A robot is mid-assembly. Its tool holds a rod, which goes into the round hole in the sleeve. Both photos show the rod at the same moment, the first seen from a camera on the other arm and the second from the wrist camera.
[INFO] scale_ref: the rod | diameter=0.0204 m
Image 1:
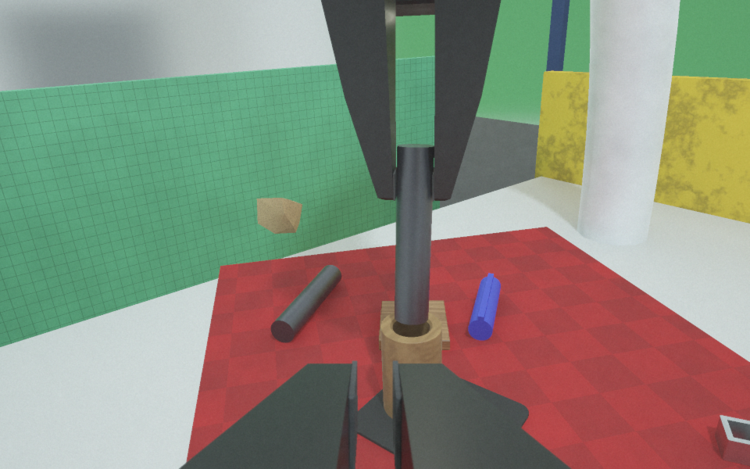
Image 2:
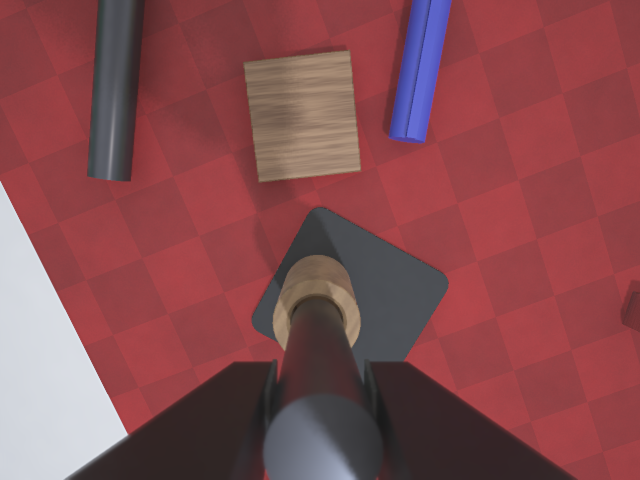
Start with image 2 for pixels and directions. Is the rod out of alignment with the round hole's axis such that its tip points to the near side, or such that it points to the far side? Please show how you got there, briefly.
Tip at (316, 324)
50 mm back along its center line: (318, 361)
If it were straight, that would be at (314, 381)
The difference has a component of 19.8 px to the near side
At about 3.23 px/mm, that's 19.8 / 3.23 = 6.1 mm
Its tail end leans asin(6.1 / 50) = 7° that way, so its tip points to the far side
Final answer: far side
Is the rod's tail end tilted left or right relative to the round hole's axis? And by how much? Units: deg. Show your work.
Tip at (316, 324)
50 mm back along its center line: (318, 361)
If it were straight, that would be at (314, 381)
The difference has a component of 3.1 px right
At about 3.44 px/mm, that's 3.1 / 3.44 = 0.9 mm
Its tail end leans asin(0.9 / 50) = 1° that way, so its tip points left
Final answer: 1° right
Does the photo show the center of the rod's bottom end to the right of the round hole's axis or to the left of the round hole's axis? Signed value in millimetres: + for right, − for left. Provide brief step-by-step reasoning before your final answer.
Tip at (316, 324), round hole at (316, 322)
Gap along the axis ≈ 4.7 mm
Pushed straight in, it lands at (316, 320)
Its miss has a component of 0.1 px left
Scale that way ≈ 2.39 px/mm
Offset = 0.1 / 2.39 = 0.0 mm
Final answer: 0.0
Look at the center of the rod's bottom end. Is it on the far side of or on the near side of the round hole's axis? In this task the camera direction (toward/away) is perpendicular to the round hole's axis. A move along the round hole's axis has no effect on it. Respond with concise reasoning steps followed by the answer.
Image 2: tip at (316, 324), round hole at (316, 322)
Image 1: tip at (411, 317), round hole at (411, 325)
Let g be the gap along the axis, d the offset away from image 2's camera, and s the offset to the right in image 2
s ≈ 0.0 mm
In image 2 it looks 0.5 mm out along the axis: 0.33 g + 0.95 d = 0.5
In image 1 it looks 4.6 mm out along the axis: 0.84 g - 0.54 d - 0.07 s = 4.6
Solving: g = 4.8 mm, d = -1.1 mm
Final answer: near side
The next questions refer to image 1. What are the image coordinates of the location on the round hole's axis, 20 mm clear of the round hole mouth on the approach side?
(410, 295)
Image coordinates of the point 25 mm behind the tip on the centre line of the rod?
(412, 278)
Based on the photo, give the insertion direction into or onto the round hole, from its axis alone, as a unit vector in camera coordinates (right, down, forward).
[0.04, 0.93, 0.38]
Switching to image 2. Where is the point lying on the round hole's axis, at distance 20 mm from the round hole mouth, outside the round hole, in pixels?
(316, 340)
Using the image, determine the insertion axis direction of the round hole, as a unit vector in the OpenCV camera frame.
[0.00, -0.16, 0.99]
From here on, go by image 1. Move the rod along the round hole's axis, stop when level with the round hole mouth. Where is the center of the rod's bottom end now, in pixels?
(411, 324)
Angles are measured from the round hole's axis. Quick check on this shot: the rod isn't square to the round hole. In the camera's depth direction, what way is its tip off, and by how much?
Toward the camera, 7°
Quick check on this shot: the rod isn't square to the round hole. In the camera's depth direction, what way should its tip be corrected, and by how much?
Away from the camera, 7°
